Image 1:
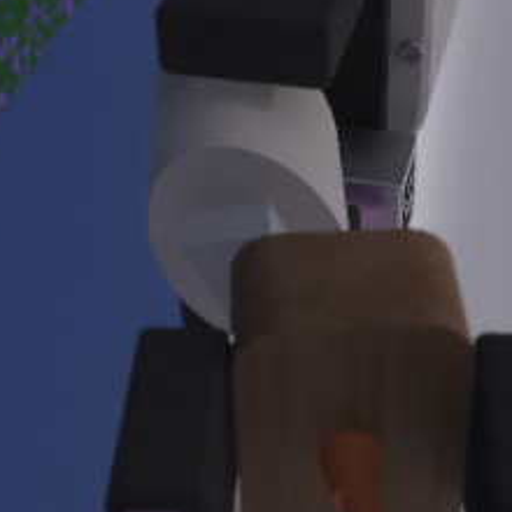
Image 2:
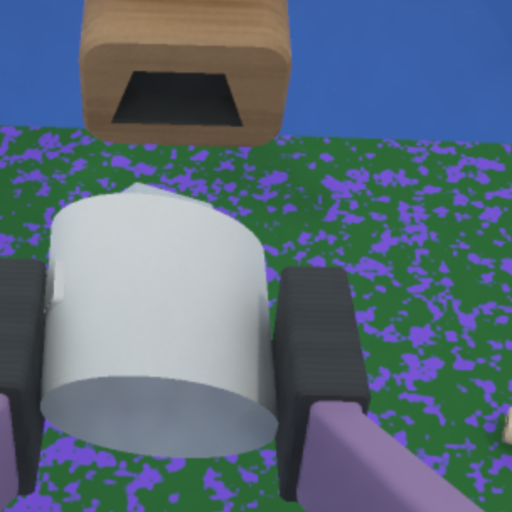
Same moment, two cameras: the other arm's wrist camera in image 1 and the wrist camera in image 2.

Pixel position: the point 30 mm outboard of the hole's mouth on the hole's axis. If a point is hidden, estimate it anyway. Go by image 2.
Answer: (175,263)

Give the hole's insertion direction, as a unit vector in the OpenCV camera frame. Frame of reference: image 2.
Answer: [0.02, -0.82, 0.57]

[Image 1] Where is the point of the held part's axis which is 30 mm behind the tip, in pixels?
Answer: (249,142)

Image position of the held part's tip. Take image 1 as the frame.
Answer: (254,286)

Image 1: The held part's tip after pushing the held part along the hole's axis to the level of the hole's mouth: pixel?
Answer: (258,370)

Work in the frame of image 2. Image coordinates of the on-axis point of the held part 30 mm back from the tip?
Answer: (162,391)

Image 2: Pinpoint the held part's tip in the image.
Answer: (159,211)

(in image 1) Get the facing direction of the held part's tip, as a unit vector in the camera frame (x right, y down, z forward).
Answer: [0.08, 0.67, -0.74]

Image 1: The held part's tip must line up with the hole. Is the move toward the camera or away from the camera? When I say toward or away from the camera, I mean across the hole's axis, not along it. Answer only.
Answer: toward

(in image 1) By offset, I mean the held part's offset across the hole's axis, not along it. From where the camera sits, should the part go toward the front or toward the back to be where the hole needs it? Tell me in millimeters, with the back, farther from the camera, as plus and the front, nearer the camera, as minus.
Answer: -1.9 mm

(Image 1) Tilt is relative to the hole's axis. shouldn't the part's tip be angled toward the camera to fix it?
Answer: yes

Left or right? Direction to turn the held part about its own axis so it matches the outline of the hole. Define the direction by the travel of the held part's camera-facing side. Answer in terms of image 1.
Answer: right

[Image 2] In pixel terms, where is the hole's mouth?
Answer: (178,99)

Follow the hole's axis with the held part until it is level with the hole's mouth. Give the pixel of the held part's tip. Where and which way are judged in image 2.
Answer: (162,137)

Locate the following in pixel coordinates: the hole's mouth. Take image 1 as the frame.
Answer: (338,350)
